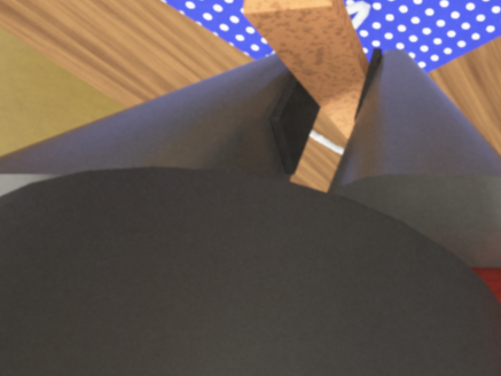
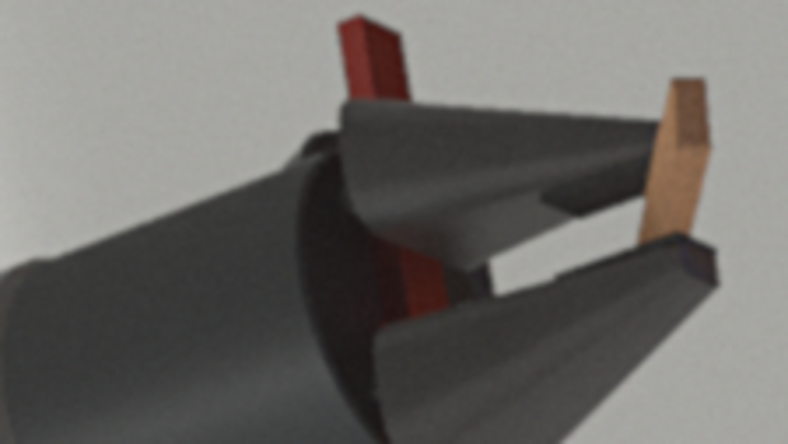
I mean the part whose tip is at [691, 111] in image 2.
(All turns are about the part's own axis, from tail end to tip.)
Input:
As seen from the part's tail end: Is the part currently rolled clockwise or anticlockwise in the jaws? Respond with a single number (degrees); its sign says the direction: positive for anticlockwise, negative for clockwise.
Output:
6
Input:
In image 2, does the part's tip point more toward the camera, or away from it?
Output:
toward
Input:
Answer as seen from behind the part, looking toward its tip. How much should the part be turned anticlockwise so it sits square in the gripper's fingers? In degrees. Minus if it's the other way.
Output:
-6
